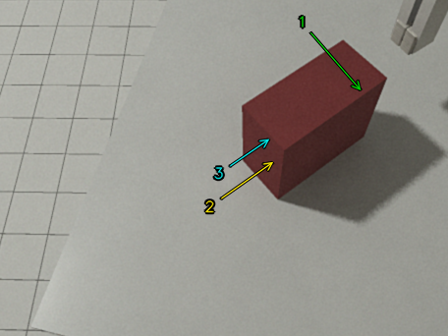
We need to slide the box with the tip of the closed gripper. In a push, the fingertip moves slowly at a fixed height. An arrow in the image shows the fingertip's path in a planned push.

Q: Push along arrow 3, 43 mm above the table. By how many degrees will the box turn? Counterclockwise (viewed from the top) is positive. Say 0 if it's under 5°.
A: 0
